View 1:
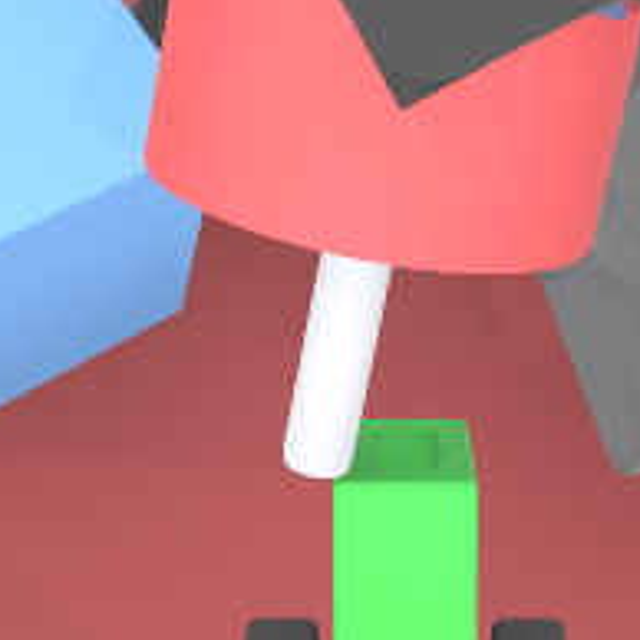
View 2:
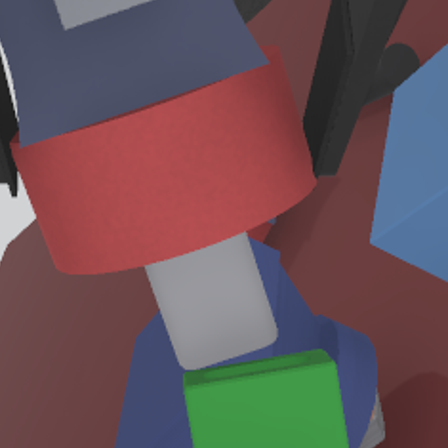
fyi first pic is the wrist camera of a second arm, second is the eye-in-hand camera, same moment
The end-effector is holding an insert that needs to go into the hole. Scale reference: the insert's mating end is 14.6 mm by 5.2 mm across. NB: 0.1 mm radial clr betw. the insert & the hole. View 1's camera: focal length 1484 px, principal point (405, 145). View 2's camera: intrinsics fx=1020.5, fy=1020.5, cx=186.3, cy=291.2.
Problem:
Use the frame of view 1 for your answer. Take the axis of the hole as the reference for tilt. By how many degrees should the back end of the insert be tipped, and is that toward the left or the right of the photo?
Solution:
11°, toward the left.
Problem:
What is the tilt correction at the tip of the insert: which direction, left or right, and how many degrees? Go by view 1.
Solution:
Right, 11°
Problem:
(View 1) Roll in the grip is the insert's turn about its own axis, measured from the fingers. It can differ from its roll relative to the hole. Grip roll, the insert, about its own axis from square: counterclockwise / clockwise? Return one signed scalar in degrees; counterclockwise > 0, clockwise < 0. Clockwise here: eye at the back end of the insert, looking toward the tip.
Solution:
1
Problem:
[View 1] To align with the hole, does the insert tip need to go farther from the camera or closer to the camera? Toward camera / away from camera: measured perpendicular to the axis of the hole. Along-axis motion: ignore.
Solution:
Farther
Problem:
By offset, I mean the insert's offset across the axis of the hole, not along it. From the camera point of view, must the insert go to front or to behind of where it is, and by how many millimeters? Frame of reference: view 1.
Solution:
To behind, 2.8 mm
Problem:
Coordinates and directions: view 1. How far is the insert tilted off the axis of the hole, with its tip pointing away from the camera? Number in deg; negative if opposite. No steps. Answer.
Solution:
9
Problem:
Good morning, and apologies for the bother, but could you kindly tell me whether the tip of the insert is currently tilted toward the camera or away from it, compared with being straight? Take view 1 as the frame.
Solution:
Away
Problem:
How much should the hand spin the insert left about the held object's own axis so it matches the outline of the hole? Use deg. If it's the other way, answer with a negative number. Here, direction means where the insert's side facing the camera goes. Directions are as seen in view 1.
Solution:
0
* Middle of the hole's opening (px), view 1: (405, 448)
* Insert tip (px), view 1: (320, 439)
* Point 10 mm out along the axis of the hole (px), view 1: (405, 323)
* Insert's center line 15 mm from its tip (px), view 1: (356, 257)
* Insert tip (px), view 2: (229, 351)
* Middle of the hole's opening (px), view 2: (256, 366)
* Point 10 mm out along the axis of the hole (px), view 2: (244, 294)
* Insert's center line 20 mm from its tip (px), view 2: (185, 220)
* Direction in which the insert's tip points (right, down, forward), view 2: [0.31, 0.90, 0.31]
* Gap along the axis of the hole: 1.5 mm
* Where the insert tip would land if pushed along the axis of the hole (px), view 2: (231, 361)
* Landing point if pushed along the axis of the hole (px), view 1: (320, 457)
